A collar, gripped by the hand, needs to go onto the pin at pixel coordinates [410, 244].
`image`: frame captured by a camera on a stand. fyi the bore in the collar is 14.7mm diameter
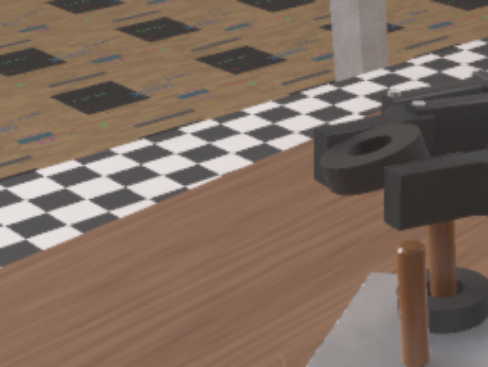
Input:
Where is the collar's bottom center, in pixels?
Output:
(379, 172)
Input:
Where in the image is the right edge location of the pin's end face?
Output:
(421, 244)
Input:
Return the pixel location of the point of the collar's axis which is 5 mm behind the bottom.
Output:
(374, 158)
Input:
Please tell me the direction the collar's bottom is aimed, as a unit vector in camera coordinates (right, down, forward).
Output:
[0.27, 0.88, 0.40]
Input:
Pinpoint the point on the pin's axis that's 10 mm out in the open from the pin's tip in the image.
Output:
(408, 215)
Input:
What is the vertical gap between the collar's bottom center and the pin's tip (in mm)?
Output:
20.0 mm
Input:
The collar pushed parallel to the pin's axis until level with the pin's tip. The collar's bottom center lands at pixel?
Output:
(383, 229)
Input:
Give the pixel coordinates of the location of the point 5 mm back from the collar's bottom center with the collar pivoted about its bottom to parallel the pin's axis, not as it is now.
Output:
(378, 157)
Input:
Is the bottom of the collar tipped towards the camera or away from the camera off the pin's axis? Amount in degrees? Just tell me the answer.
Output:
towards, 3 degrees
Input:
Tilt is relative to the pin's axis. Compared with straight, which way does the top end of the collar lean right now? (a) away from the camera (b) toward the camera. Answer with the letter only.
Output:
a
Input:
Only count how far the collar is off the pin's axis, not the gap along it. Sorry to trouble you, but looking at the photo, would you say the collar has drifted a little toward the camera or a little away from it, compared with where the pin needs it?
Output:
away
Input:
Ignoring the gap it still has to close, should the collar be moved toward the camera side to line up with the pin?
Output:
Yes
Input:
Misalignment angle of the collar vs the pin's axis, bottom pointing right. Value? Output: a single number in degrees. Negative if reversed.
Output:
15
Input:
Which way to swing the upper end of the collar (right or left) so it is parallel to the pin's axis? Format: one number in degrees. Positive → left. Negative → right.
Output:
-15
